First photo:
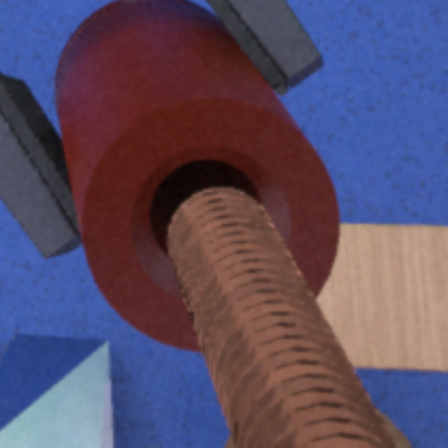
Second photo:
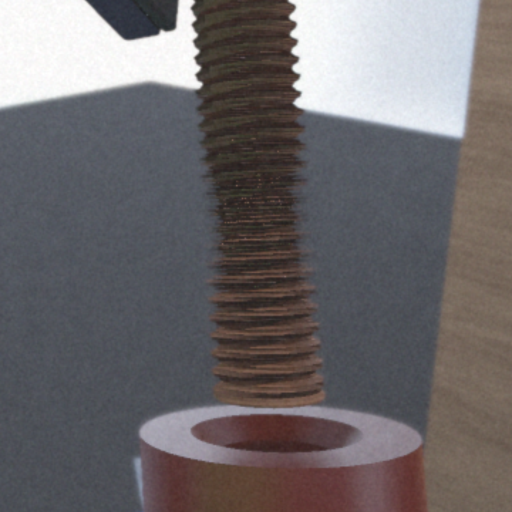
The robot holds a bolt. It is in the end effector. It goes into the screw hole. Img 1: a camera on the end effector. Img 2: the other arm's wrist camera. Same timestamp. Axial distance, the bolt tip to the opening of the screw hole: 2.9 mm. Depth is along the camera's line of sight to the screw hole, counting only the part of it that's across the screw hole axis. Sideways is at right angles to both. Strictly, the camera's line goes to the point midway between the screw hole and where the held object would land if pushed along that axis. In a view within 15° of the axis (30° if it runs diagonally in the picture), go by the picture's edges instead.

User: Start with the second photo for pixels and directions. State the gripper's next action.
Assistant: It's lined up and straight, so guide it straight in.
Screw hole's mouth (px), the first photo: [210, 225]
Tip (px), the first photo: [220, 239]
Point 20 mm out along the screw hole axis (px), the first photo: [261, 343]
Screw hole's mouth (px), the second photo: [274, 431]
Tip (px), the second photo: [268, 398]
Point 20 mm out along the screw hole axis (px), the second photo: [259, 205]
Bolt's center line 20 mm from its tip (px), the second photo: [253, 174]
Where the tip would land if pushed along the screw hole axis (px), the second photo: [270, 431]
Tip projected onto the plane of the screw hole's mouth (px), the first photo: [214, 225]
